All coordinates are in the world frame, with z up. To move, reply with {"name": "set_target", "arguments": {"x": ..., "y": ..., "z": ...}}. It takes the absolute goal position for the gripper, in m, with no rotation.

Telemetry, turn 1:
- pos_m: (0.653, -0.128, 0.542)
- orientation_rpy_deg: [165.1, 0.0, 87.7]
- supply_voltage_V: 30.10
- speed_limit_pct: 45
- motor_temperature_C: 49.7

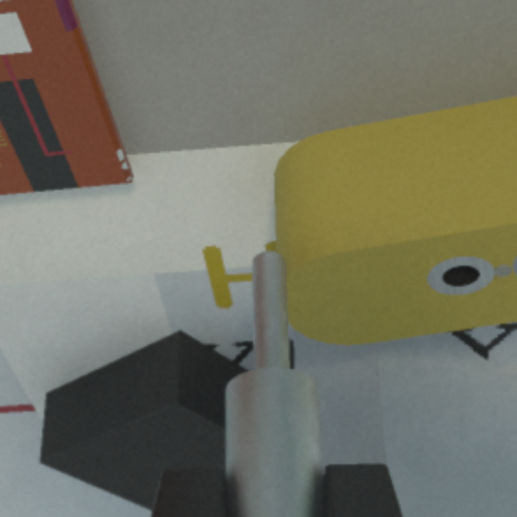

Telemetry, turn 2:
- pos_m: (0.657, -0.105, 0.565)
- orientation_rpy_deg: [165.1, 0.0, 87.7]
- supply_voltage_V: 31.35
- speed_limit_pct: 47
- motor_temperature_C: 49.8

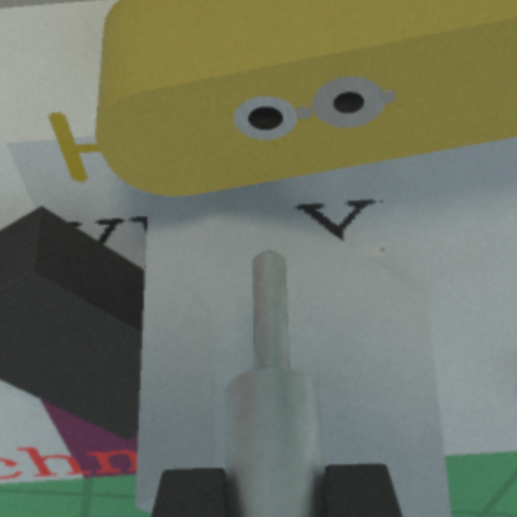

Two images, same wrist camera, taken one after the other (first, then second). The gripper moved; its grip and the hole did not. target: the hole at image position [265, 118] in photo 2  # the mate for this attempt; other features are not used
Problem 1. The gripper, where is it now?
(0.657, -0.105, 0.565)
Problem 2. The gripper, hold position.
{"name": "set_target", "arguments": {"x": 0.657, "y": -0.105, "z": 0.565}}
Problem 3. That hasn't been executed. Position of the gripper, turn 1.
(0.653, -0.128, 0.542)
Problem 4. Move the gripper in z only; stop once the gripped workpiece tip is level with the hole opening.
{"name": "set_target", "arguments": {"x": 0.657, "y": -0.105, "z": 0.542}}
